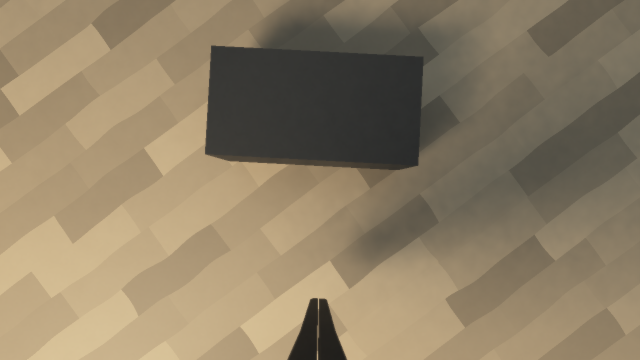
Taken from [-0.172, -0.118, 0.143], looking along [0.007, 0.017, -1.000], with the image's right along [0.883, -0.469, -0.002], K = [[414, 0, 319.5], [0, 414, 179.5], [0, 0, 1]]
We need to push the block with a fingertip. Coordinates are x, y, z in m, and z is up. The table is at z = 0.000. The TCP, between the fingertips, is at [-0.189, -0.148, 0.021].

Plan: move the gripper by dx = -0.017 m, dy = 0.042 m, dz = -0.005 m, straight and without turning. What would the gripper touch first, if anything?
Nothing

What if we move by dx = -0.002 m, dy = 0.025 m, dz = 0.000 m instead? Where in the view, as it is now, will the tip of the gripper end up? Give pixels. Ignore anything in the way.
[271, 233]

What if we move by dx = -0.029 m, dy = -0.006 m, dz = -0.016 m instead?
[250, 349]

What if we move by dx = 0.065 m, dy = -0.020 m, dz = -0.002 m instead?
[543, 261]

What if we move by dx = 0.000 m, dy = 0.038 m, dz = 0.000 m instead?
[258, 192]
